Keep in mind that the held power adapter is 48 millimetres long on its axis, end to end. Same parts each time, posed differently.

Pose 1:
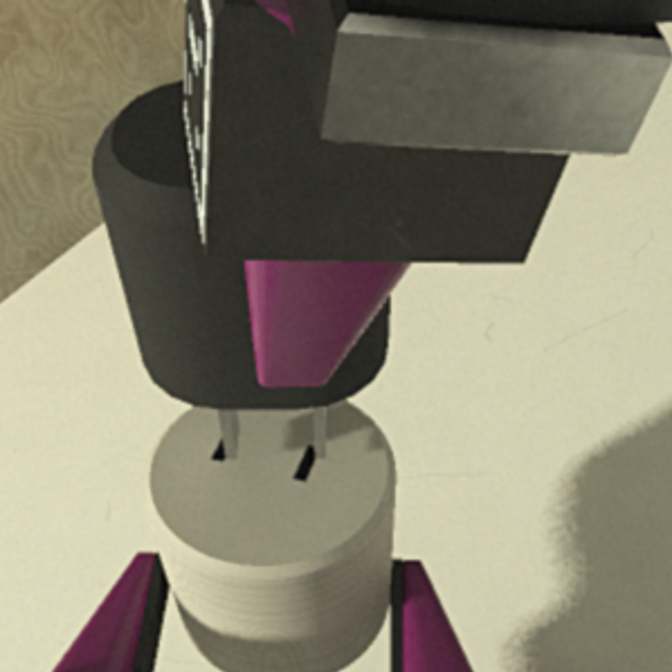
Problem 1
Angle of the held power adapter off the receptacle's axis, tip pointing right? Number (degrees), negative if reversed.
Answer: 0
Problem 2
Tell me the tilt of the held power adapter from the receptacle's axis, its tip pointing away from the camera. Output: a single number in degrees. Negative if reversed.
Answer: 1
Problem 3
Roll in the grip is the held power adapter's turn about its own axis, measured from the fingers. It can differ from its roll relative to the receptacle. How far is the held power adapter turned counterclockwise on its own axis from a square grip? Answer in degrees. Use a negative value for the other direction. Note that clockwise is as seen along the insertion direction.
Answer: -10

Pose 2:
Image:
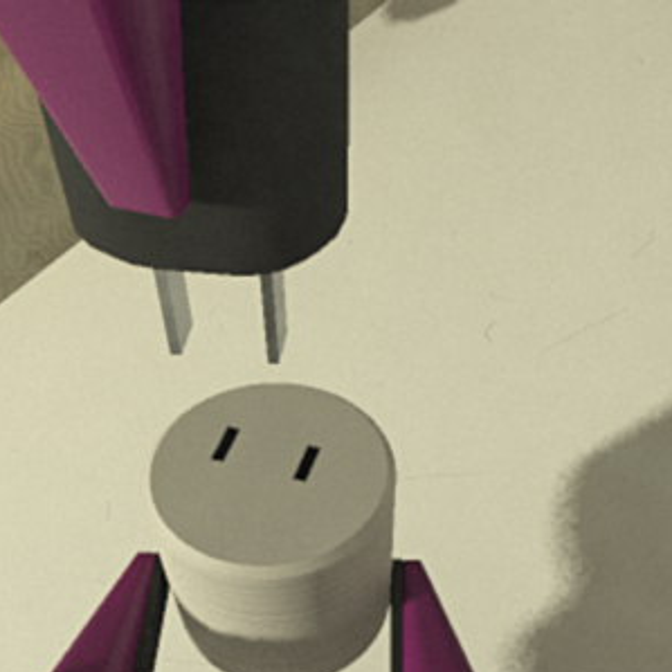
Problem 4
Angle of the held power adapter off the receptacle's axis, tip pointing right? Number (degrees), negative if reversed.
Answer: -1
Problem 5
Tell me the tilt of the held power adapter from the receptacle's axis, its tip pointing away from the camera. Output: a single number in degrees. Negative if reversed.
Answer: -2
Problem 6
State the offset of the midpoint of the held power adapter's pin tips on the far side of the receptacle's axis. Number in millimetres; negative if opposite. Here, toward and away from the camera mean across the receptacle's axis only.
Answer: 2.6
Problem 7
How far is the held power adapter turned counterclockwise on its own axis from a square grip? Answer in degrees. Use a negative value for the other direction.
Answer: 10

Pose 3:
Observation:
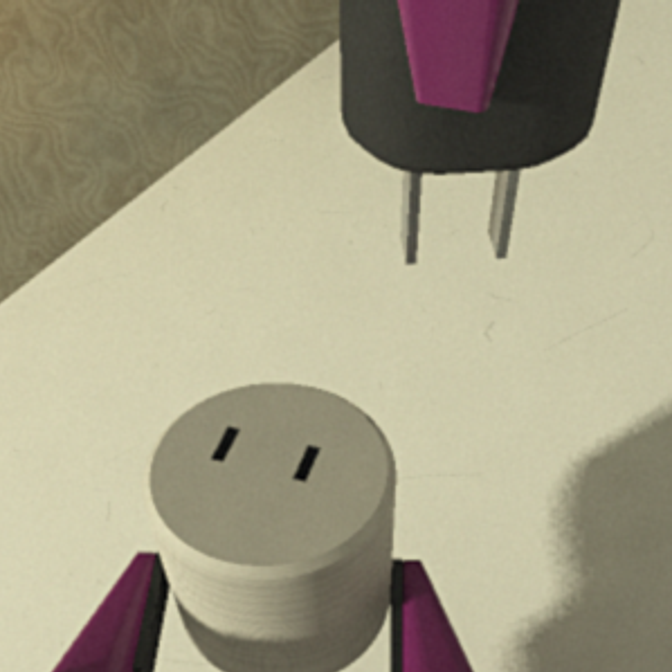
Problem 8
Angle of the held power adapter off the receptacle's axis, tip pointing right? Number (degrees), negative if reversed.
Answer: 0
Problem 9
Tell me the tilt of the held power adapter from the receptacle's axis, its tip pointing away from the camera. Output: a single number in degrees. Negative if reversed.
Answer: 0
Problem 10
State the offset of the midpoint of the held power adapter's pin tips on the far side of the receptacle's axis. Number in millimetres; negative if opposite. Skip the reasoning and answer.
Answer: 21.2

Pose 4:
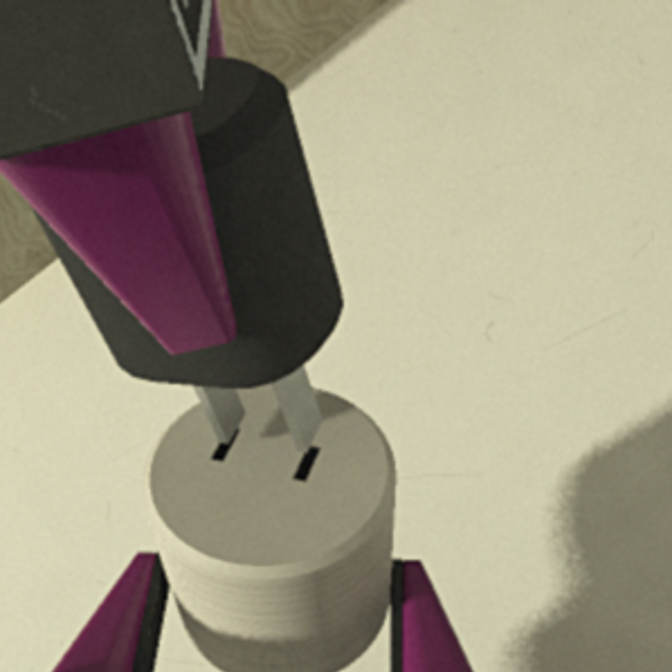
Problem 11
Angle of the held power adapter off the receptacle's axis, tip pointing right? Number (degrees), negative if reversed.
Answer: 12
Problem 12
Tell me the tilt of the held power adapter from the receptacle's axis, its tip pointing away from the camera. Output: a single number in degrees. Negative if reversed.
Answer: -5
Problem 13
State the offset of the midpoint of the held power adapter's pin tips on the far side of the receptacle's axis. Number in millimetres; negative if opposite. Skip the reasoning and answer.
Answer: 1.1
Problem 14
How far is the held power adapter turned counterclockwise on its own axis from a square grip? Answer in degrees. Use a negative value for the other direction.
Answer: -24
